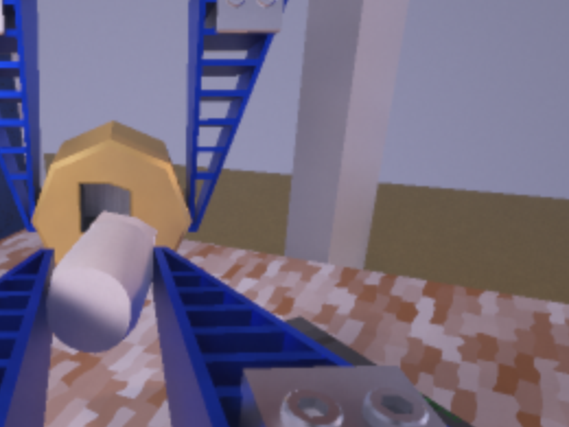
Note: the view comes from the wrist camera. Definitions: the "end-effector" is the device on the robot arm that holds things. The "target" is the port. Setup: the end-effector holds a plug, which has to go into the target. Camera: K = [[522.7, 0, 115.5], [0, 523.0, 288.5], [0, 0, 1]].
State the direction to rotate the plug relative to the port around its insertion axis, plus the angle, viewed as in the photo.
counterclockwise, 9°

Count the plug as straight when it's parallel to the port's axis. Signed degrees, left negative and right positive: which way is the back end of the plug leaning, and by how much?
-10°

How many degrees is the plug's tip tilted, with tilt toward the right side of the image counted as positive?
10°

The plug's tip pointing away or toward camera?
away

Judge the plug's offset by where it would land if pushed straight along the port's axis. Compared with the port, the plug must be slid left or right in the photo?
Left

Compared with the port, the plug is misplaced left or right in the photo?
Right
